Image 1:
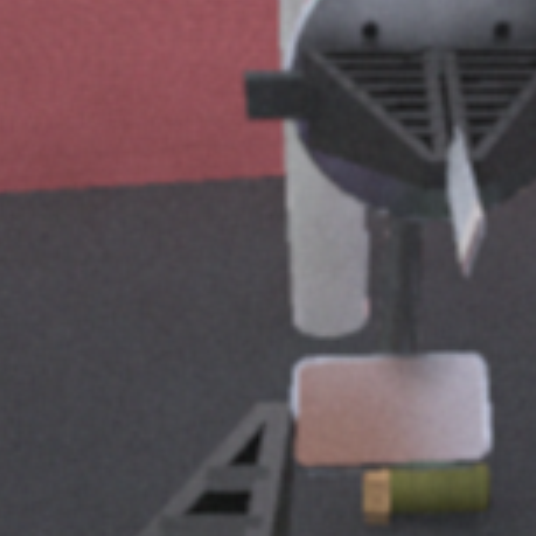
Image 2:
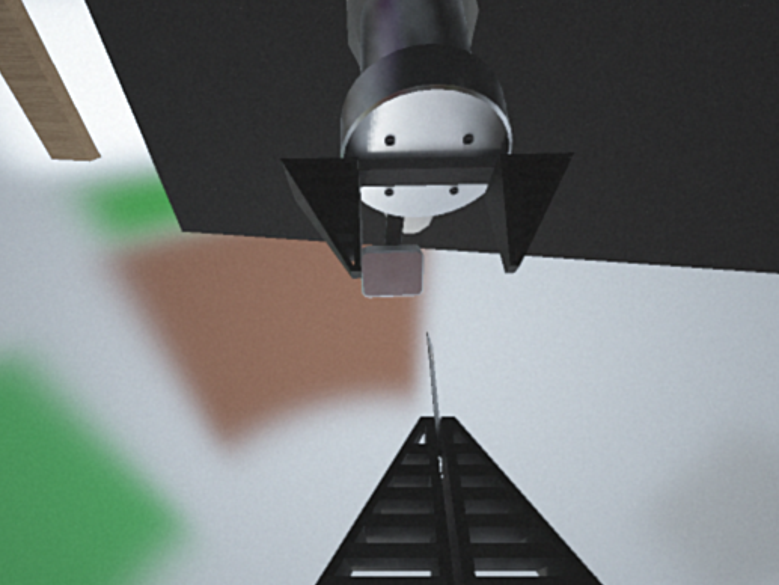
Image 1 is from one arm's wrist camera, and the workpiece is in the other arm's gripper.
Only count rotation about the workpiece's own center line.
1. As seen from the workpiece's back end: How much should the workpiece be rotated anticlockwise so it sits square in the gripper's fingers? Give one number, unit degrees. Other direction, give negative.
-17
